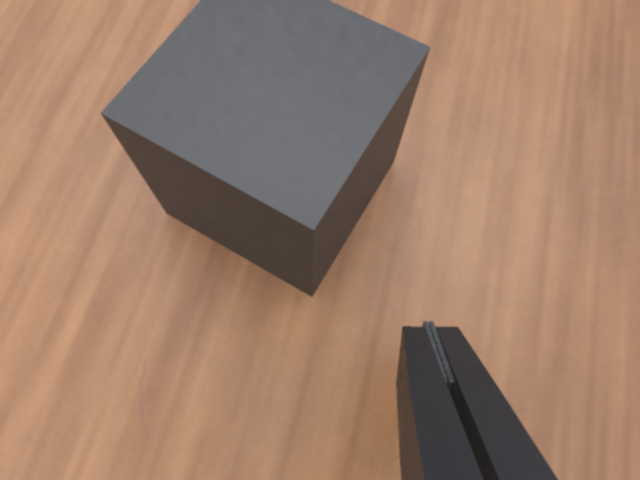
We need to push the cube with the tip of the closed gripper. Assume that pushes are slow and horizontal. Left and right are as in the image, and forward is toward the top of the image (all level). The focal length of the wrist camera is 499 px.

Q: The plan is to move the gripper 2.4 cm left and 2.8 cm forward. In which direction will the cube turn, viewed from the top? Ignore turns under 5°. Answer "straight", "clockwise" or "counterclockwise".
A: clockwise

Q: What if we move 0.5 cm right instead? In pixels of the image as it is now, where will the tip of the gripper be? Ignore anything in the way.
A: (448, 351)
